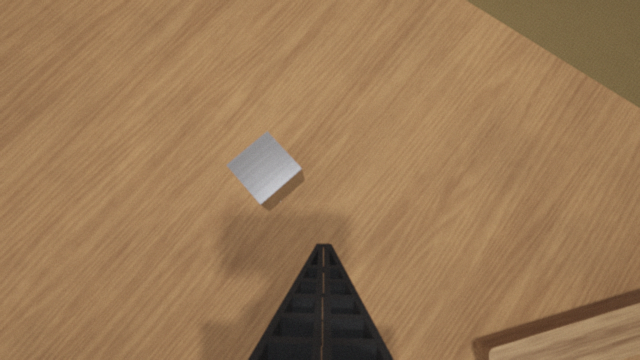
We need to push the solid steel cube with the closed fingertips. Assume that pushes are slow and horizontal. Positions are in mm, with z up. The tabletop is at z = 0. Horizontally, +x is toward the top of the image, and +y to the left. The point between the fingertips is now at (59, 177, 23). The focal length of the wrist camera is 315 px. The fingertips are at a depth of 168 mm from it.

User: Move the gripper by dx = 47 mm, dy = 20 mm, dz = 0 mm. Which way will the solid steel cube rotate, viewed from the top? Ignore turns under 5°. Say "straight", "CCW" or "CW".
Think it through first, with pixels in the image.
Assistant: The push goes from (323, 257) to (288, 172).
In the image, it goes mostly up.
The center of mass is at (268, 173). Projected to the push's height, it's at (265, 169).
The push's line passes right of the center of mass.
Pushing up, right of the center of mass, turns it counterclockwise.
Answer: CCW
